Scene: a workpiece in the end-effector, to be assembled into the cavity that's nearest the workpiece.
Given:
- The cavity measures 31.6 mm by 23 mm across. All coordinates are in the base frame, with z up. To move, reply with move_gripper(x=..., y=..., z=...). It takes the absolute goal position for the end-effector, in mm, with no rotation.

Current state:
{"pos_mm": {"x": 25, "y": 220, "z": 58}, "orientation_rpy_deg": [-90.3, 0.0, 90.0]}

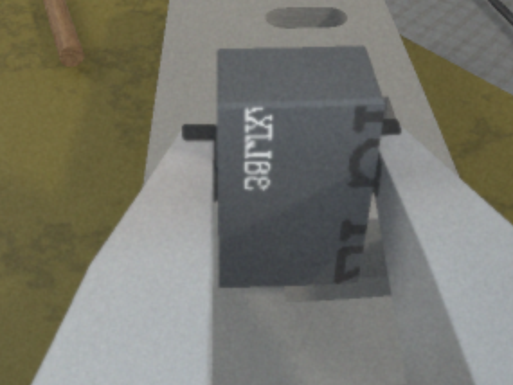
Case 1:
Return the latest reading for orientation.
[-90.3, 0.0, 90.0]
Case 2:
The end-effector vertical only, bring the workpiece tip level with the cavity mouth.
move_gripper(x=25, y=220, z=51)
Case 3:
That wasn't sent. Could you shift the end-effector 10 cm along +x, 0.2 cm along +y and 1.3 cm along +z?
move_gripper(x=125, y=222, z=71)
